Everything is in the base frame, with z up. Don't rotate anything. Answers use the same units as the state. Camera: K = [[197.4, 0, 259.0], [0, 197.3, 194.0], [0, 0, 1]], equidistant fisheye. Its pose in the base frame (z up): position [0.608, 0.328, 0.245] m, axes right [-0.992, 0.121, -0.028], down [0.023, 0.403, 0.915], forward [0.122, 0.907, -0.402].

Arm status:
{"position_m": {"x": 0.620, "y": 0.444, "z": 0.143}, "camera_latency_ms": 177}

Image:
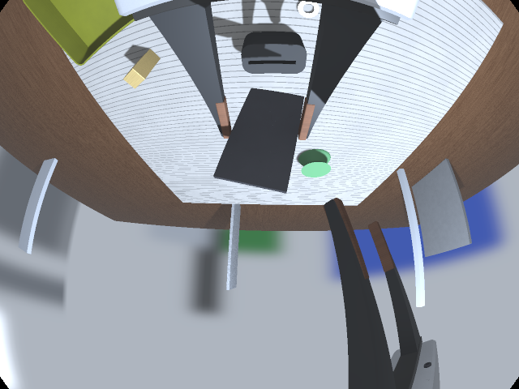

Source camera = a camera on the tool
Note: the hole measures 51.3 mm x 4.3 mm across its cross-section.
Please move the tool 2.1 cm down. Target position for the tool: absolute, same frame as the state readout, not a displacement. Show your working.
Now at {"x": 0.620, "y": 0.444, "z": 0.143}
Move by {"x": 0.000, "y": 0.000, "z": -0.021}
x: 0.620 + 0.000 = 0.620
y: 0.444 + 0.000 = 0.444
z: 0.143 - 0.021 = 0.122
So: {"x": 0.620, "y": 0.444, "z": 0.122}
